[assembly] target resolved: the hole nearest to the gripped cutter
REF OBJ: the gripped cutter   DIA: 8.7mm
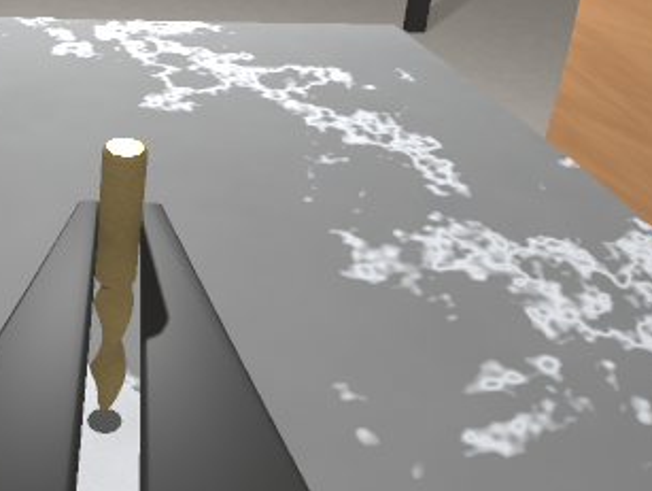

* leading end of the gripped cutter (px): (105, 397)
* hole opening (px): (104, 420)
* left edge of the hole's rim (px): (87, 419)
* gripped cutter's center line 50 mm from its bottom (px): (118, 240)
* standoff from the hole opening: 14.2 mm
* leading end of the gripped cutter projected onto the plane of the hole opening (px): (102, 430)
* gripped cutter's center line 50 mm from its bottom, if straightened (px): (118, 240)
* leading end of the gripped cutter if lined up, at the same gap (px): (107, 387)
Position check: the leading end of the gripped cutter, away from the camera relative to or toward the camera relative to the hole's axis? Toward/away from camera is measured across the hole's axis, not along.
toward
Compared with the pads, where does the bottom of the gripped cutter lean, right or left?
left
